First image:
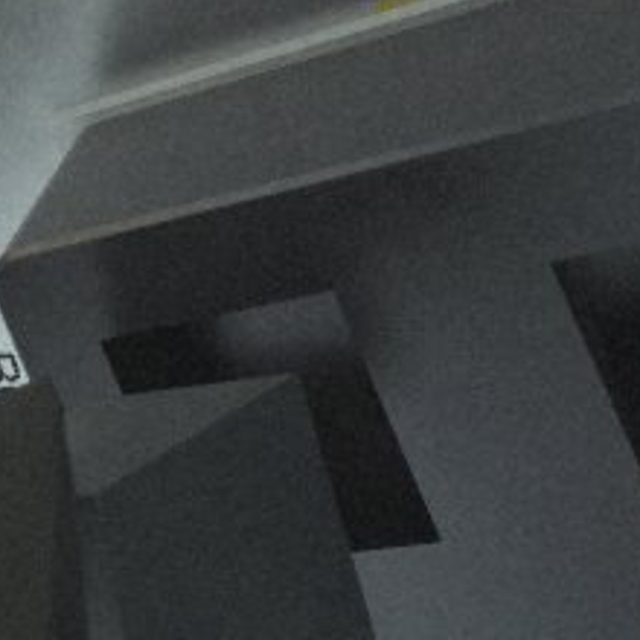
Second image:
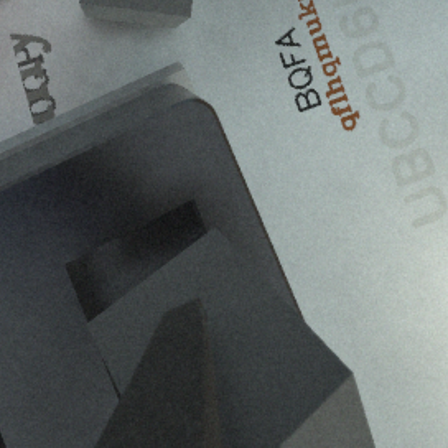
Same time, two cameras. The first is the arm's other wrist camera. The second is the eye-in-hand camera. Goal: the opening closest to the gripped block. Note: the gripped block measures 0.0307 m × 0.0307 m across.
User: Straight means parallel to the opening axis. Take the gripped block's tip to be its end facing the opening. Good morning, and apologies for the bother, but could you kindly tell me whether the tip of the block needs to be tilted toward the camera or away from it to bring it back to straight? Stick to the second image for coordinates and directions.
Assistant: Away
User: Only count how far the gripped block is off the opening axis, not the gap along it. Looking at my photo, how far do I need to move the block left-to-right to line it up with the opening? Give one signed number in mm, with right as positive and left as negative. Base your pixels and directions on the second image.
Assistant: -3 mm
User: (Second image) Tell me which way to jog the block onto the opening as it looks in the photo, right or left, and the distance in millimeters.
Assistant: Left, 3 millimeters
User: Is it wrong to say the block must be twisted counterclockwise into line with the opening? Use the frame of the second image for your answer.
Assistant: Yes
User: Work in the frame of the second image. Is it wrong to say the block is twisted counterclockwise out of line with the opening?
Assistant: No
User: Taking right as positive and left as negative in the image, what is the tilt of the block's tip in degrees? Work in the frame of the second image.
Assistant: -16°
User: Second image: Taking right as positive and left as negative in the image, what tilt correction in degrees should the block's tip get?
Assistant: 16°
